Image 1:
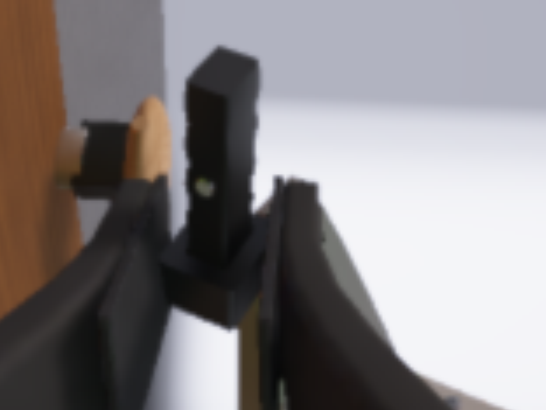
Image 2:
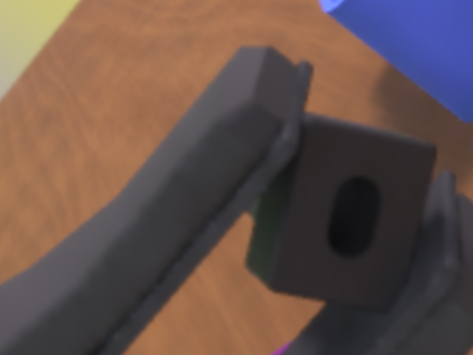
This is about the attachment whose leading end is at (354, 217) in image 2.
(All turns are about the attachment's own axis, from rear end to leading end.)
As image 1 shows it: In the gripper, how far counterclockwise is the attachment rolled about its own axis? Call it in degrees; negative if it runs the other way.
-24
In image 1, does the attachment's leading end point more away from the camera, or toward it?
Away
